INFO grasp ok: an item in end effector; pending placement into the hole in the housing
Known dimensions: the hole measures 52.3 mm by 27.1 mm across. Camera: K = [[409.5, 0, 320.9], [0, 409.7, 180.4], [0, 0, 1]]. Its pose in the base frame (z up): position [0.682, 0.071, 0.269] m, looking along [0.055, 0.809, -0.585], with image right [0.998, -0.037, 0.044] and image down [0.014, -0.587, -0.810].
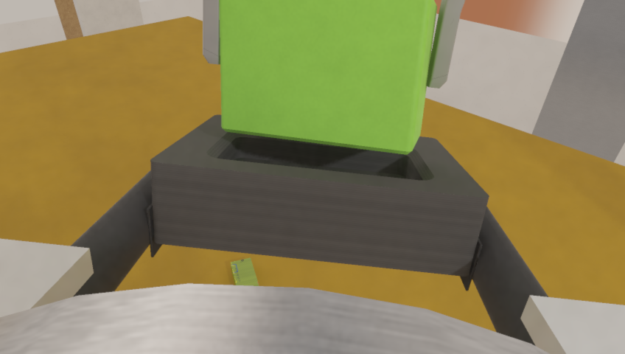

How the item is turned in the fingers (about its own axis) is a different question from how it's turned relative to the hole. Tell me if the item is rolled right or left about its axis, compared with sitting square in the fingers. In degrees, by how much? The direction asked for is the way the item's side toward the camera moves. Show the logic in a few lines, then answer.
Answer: Across its leading end, its midline runs from (244, 124) to (412, 145)
Square in the fingers, that would run from (236, 129) to (411, 139)
So it's rolled about 16° left
=> left, 16 degrees
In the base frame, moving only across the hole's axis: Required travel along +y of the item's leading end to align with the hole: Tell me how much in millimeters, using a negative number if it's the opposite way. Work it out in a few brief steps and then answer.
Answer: Move right ≈ 0.0 mm, along [0.99, -0.09, -0.05]
Move to the far side ≈ -0.6 mm, along [0.08, 0.96, -0.27]
y: 0.0 × -0.09 + -0.6 × 0.96 = -0.6 mm
=> -0.6
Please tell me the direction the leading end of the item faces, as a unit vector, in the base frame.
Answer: [-0.02, -0.30, -0.95]
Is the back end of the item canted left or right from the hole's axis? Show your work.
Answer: Leading end at (323, 134)
30 mm back along its center line: (330, 14)
If it were straight, that would be at (336, 14)
The difference has a component of 5.8 px left
At about 4.08 px/mm, that's 5.8 / 4.08 = 1.4 mm
Its back end leans asin(1.4 / 30) = 3° that way, so its leading end points right
=> left
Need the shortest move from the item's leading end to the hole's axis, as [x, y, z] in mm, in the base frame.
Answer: [0.0, -0.6, 0.2]
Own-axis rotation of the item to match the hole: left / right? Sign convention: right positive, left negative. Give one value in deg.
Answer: 16
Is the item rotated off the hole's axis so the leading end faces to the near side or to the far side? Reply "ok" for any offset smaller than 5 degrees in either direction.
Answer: ok
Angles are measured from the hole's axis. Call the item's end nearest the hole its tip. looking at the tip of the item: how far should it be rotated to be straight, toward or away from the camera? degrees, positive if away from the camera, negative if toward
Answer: +2°
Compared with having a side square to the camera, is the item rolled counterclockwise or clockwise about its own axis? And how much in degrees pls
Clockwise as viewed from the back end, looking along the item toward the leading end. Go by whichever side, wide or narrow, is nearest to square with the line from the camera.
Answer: clockwise, 17 degrees
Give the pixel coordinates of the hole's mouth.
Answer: (321, 151)
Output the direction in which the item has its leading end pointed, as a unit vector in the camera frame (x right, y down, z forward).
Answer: [-0.06, 0.95, 0.31]
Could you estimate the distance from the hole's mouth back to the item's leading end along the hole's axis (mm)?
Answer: 4.6 mm
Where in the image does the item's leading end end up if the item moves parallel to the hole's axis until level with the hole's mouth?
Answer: (321, 150)
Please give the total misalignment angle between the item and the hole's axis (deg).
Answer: 3 degrees
